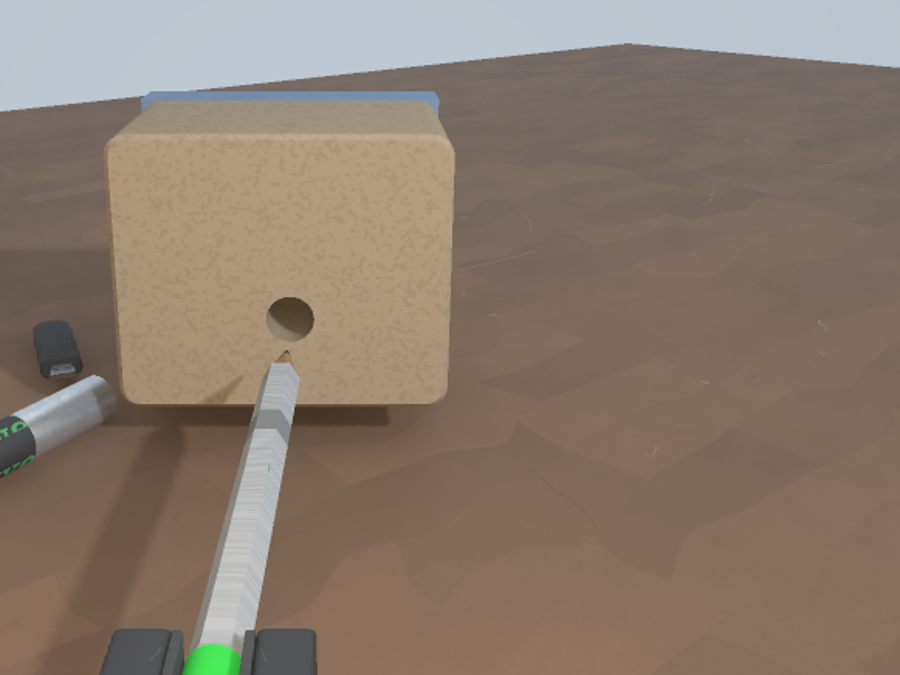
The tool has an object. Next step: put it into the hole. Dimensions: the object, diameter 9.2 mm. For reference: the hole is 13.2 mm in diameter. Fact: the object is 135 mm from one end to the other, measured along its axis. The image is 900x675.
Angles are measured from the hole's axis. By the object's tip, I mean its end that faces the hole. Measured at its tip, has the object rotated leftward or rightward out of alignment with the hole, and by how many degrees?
Rightward, 2°
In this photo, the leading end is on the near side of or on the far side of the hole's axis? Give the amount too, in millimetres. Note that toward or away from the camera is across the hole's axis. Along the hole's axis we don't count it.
3.1 mm to the far side
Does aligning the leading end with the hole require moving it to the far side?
No
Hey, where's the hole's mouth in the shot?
x=290, y=319
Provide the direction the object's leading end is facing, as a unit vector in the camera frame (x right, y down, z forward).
[0.03, -0.29, 0.96]
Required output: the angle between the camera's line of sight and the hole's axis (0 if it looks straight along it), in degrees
21
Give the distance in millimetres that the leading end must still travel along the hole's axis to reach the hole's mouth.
15.2 mm
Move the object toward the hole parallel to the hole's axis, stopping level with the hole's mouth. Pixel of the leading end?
x=290, y=330
